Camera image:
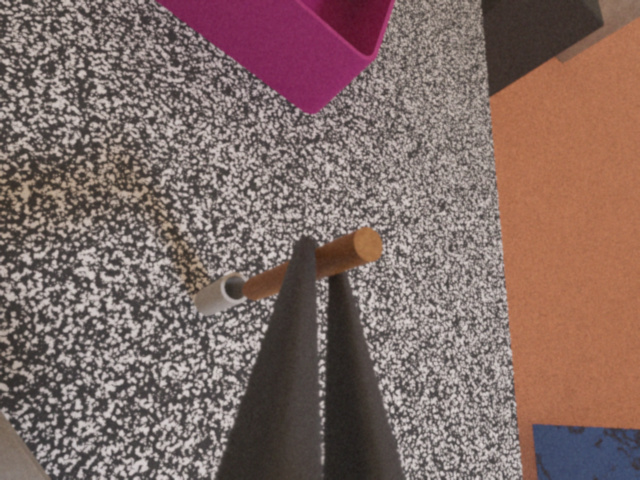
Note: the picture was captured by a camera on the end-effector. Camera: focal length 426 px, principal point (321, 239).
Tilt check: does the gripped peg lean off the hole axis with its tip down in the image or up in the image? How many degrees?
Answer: 1 deg up
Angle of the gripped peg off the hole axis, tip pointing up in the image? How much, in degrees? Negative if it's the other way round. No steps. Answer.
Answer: 1
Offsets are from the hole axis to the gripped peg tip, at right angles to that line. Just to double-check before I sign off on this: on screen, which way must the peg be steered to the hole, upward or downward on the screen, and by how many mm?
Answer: Upward, 3 mm
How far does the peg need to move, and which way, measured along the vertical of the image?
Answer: 3 mm toward the top
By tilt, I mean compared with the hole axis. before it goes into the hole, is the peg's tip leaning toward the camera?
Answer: no
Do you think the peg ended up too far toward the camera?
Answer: No
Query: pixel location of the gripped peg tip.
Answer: (249, 290)
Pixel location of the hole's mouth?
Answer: (235, 287)
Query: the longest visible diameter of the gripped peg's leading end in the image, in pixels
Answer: 15
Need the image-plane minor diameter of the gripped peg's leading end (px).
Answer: 14
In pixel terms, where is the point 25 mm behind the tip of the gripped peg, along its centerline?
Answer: (281, 278)
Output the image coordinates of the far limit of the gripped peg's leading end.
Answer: (255, 287)
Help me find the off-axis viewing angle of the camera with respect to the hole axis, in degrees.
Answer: 26
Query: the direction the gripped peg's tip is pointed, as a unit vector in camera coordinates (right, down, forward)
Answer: [-0.53, 0.25, 0.81]
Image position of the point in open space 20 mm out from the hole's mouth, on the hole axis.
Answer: (260, 275)
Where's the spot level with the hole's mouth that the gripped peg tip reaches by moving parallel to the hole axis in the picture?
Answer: (242, 294)
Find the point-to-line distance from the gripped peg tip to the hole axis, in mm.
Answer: 3
